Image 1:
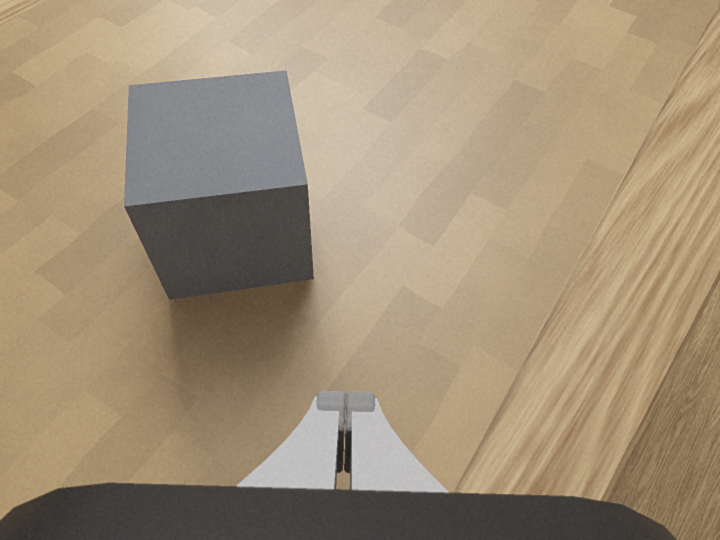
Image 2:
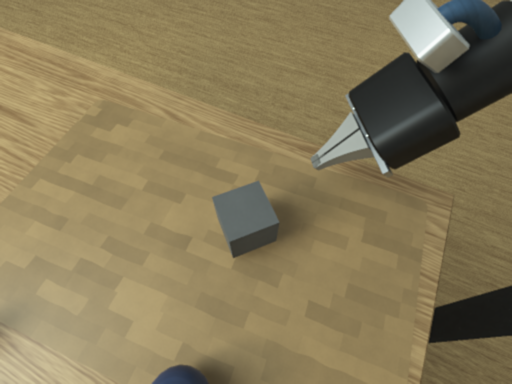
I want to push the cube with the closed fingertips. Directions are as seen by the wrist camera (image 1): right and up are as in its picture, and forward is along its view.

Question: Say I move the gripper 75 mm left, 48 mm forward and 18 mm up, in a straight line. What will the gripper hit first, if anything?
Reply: Nothing

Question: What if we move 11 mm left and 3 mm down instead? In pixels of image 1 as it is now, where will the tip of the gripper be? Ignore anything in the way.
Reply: (299, 426)

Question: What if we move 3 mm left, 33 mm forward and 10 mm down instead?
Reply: (338, 418)

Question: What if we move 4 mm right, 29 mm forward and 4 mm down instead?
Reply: (362, 400)

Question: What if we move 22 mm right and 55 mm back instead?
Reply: (494, 507)

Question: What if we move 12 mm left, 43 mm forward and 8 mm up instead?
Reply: (310, 350)

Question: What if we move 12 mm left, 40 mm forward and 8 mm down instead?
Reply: (310, 404)

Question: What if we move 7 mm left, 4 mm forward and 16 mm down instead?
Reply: (318, 474)
